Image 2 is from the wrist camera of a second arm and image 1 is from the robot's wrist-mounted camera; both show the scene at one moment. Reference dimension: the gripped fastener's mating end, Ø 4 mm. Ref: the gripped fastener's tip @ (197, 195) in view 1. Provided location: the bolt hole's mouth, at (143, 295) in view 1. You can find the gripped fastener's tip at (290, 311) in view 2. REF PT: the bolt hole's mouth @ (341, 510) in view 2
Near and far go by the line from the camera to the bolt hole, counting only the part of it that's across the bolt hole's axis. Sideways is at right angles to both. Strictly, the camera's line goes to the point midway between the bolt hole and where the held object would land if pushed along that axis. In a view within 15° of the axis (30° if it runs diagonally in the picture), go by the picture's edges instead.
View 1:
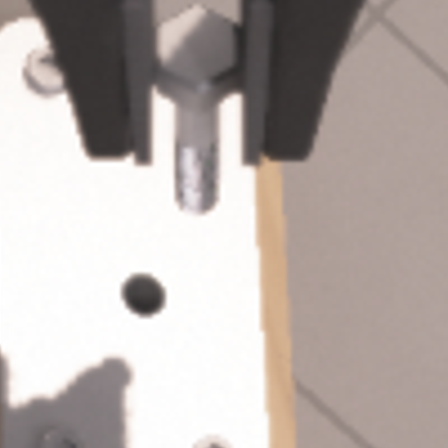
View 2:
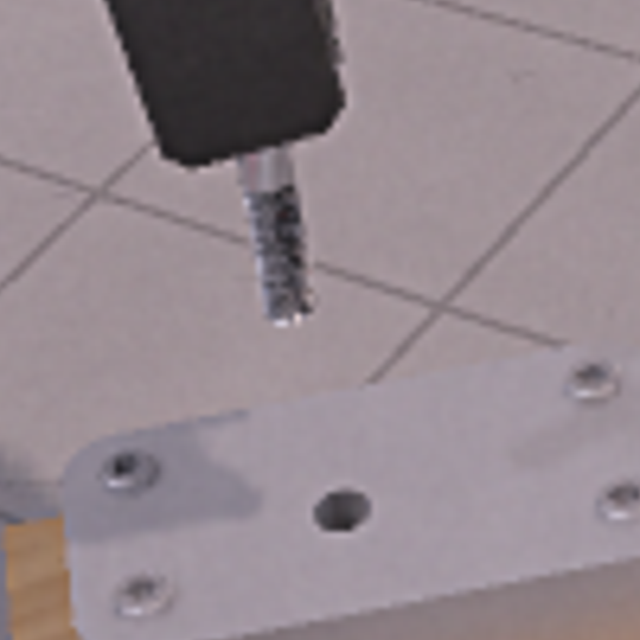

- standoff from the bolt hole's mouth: 21 mm
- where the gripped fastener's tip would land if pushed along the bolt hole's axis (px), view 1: (148, 302)
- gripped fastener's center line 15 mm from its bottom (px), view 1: (197, 94)
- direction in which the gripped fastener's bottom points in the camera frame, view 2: [0.08, 0.91, 0.41]
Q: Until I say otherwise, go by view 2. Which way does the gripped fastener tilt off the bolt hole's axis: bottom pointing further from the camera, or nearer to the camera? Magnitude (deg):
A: 13° nearer
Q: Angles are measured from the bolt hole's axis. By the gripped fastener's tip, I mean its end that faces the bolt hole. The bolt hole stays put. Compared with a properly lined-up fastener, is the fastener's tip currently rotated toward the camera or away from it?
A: The tip is rotated 13° toward the camera.
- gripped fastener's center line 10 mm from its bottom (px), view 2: (269, 188)
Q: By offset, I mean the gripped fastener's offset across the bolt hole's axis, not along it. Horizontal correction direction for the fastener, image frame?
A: right
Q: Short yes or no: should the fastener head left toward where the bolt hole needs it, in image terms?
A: No
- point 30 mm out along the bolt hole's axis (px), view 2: (279, 205)
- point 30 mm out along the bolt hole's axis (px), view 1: (218, 128)
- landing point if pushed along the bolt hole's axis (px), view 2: (333, 516)
